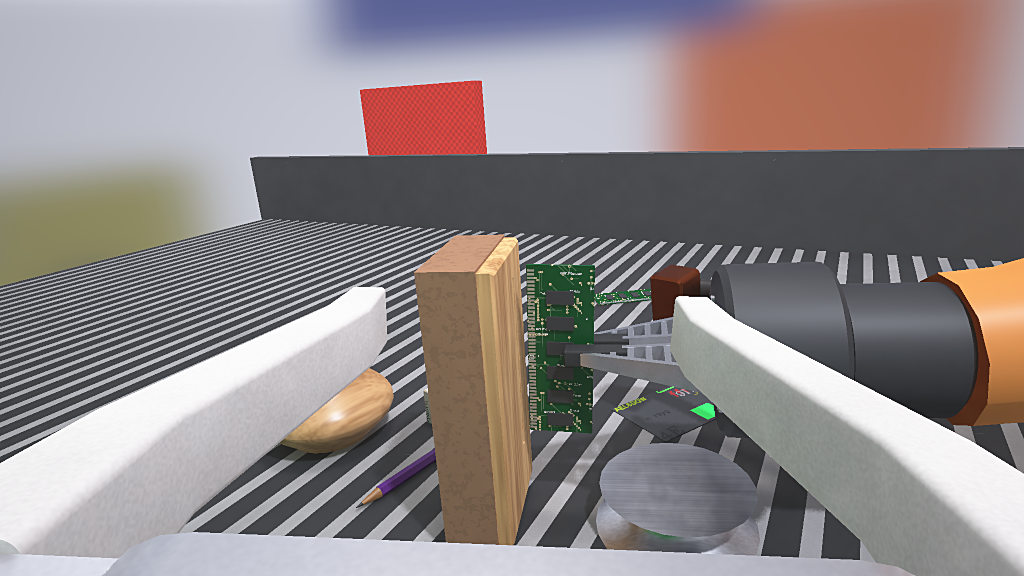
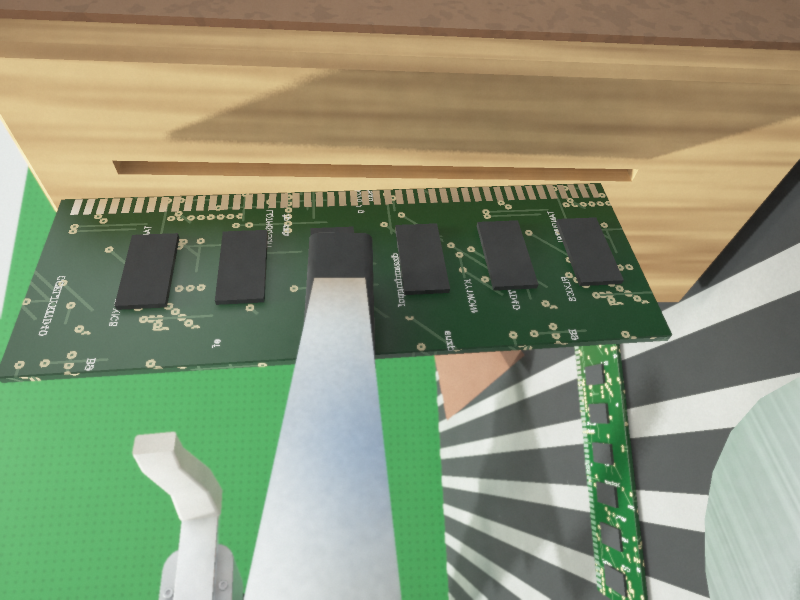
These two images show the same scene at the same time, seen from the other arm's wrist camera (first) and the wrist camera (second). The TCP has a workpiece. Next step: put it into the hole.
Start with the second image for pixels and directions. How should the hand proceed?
Swing the workpiece's tail end 2° left, pivoting on its leading end. Shift the workpiece 7.9 mm right. Then push it straight in.
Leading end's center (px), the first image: [528, 350]
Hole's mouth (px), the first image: [518, 363]
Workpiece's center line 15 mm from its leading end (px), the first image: [556, 351]
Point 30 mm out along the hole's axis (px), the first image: [575, 364]
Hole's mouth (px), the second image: [387, 171]
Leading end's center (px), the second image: [345, 193]
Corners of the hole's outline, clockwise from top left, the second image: [118, 160], [633, 169], [626, 181], [124, 174]
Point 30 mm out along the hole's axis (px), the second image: [397, 304]
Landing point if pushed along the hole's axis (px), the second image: [344, 172]
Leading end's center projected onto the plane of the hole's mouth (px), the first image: [517, 350]
